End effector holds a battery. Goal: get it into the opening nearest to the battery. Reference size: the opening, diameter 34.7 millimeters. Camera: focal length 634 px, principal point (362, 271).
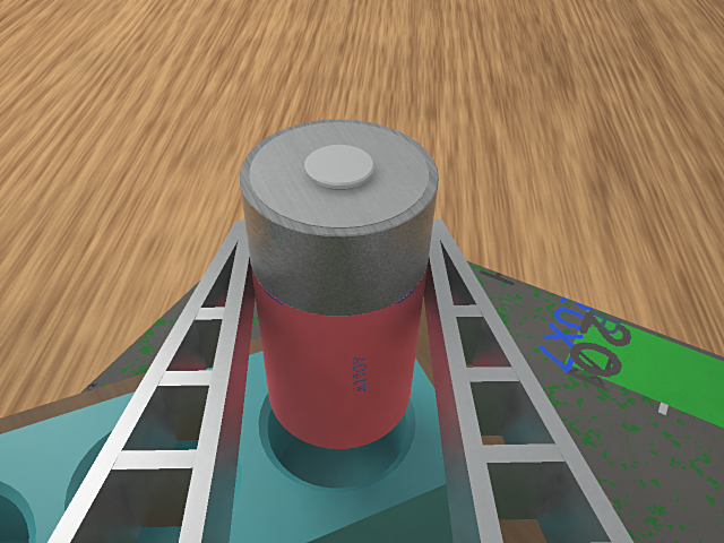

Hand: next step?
Move the battery 1 mm left. Then guide it straight in.
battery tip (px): (339, 386)
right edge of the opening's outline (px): (407, 417)
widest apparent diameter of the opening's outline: 140 px
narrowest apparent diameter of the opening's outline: 121 px
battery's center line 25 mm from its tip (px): (339, 314)
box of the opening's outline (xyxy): [267, 362, 407, 483]
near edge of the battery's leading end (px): (340, 449)
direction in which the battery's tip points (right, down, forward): [-0.02, 0.72, 0.70]
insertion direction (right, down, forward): [-0.02, 0.72, 0.70]
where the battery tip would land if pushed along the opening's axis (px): (340, 417)
